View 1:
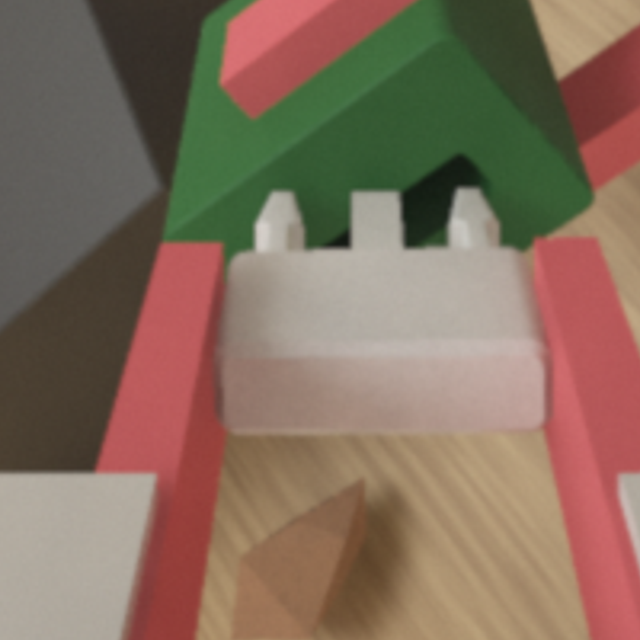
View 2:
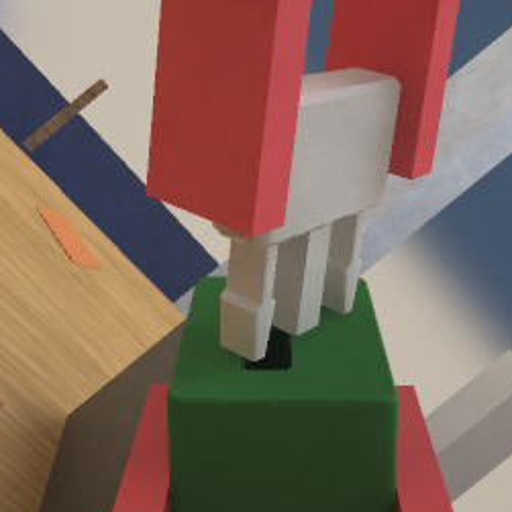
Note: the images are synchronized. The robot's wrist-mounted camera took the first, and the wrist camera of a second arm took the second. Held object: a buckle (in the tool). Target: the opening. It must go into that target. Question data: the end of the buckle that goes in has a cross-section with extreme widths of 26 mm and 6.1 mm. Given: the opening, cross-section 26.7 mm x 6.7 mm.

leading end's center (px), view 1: [375, 215]
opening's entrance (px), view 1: [387, 234]
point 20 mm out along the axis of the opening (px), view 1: [395, 351]
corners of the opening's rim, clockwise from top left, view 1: [278, 277], [462, 149], [499, 190], [315, 315]
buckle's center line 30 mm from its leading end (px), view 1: [381, 362]
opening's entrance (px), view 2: [266, 327]
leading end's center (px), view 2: [289, 325]
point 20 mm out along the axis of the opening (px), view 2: [265, 190]
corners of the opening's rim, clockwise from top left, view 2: [246, 293], [289, 293], [291, 370], [238, 370]
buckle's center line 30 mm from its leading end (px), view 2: [315, 119]
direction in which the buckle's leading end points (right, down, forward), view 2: [-0.10, 0.96, 0.25]
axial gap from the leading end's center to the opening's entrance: 1 mm
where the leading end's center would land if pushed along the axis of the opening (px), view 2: [289, 330]
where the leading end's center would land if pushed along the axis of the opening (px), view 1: [375, 211]
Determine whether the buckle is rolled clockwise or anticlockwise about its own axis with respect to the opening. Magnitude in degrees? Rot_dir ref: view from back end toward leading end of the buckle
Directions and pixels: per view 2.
clockwise, 37°
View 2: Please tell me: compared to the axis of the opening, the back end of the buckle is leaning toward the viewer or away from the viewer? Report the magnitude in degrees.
toward, 4°
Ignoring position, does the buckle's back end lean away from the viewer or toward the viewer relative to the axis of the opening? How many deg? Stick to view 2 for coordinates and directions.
toward, 4°
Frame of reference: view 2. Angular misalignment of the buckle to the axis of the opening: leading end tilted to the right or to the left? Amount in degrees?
left, 7°
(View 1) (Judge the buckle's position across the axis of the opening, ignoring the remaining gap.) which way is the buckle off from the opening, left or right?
left
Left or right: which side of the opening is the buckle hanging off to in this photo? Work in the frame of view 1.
left
